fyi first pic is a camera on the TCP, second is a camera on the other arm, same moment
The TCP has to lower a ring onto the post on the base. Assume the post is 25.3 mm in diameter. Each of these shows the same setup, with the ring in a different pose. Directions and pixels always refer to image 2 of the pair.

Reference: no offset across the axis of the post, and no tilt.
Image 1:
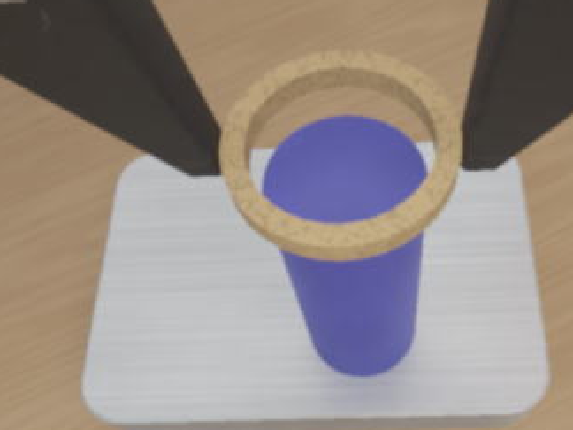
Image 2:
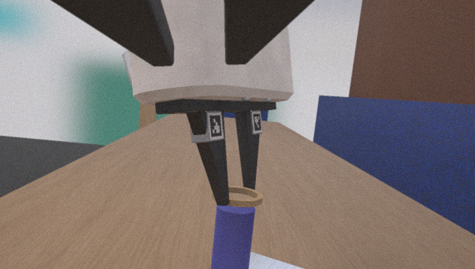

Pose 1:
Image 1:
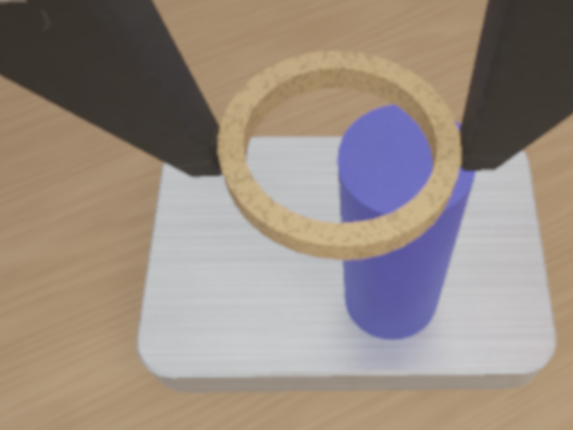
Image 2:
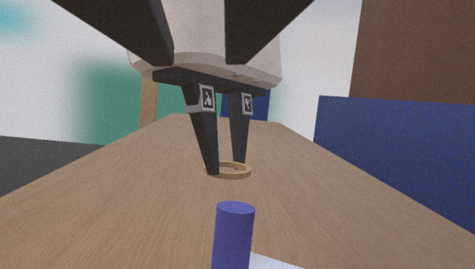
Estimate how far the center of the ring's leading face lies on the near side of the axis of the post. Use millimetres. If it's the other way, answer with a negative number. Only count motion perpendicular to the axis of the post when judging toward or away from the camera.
-16.4

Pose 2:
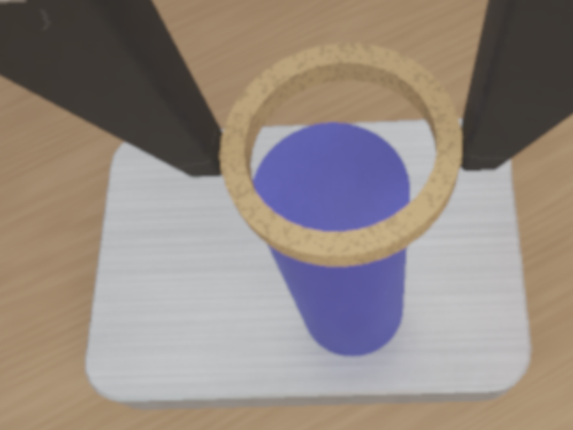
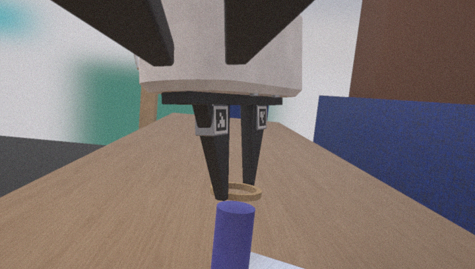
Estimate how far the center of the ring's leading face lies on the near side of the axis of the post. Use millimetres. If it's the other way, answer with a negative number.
2.4

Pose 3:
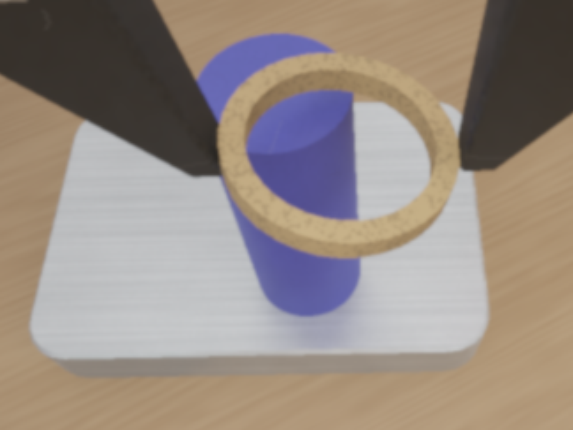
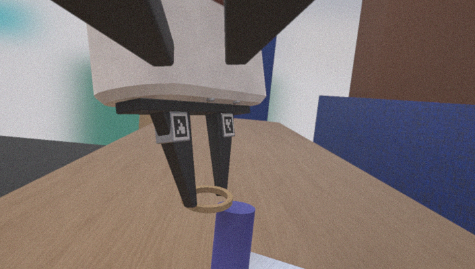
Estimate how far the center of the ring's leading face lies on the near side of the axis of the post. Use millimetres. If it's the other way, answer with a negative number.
2.6

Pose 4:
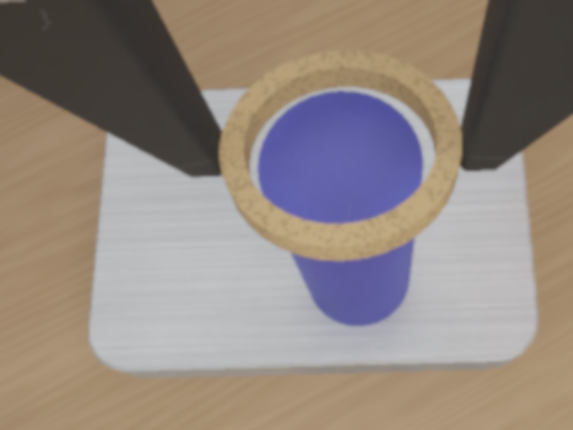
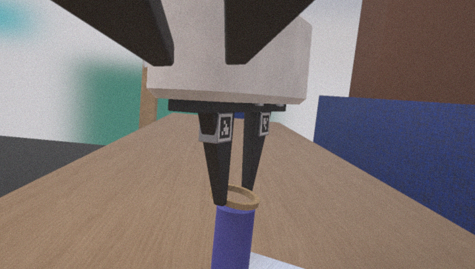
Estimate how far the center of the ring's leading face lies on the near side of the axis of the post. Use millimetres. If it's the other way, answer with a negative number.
-0.2

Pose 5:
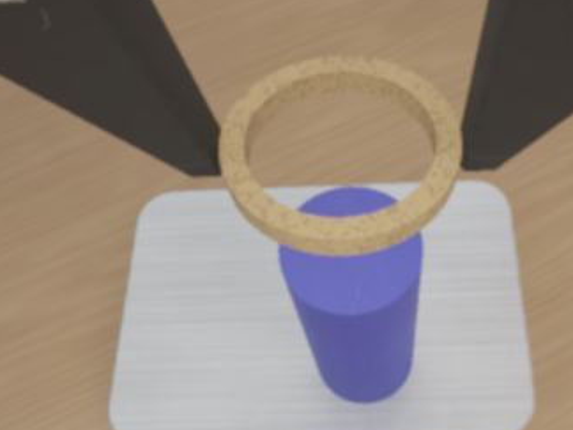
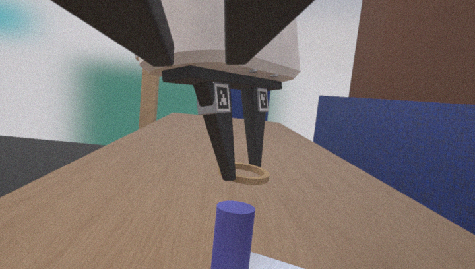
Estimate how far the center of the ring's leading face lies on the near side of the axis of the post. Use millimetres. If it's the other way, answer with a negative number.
1.1
